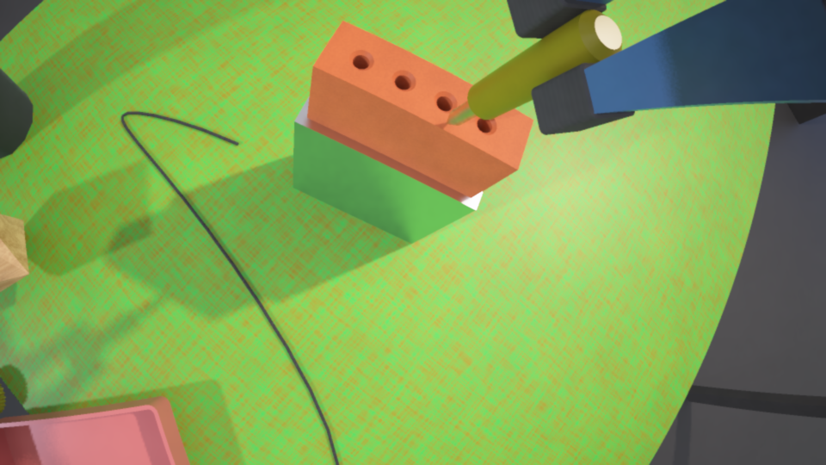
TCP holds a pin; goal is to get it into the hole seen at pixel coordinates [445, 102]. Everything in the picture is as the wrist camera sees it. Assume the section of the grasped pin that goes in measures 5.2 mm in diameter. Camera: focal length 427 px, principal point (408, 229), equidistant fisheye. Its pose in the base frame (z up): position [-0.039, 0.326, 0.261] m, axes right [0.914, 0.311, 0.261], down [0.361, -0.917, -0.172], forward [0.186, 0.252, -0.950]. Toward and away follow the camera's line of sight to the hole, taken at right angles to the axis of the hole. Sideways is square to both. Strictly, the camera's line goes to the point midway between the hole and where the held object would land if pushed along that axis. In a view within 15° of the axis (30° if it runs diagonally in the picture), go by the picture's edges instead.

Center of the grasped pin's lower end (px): (447, 123)
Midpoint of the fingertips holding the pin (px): (545, 62)
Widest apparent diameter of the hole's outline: 17 px
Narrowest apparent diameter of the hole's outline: 14 px
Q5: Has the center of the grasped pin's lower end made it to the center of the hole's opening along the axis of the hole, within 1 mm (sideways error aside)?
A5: Yes
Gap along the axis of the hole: 0 mm
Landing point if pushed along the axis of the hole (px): (446, 123)
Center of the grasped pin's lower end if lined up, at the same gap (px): (446, 101)
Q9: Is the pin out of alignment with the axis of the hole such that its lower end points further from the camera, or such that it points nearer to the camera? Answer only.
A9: Further
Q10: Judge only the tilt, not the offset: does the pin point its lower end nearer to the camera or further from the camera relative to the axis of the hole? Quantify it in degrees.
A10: Further, 6.5°
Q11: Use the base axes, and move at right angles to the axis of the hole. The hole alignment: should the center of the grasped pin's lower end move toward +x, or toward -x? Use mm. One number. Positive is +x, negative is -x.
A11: -3
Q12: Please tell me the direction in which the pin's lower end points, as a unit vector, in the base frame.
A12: [-0.10, 0.15, -0.98]
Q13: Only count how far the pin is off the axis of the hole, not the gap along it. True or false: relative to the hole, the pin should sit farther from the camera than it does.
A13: True
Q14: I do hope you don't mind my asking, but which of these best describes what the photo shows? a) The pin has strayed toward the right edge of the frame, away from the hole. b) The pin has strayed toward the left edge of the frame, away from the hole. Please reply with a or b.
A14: a
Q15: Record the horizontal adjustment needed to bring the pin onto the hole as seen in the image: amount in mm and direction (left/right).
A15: 5 mm left
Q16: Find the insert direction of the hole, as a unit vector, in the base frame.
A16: [0.00, 0.00, -1.00]
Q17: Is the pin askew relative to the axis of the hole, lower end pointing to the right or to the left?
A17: Left
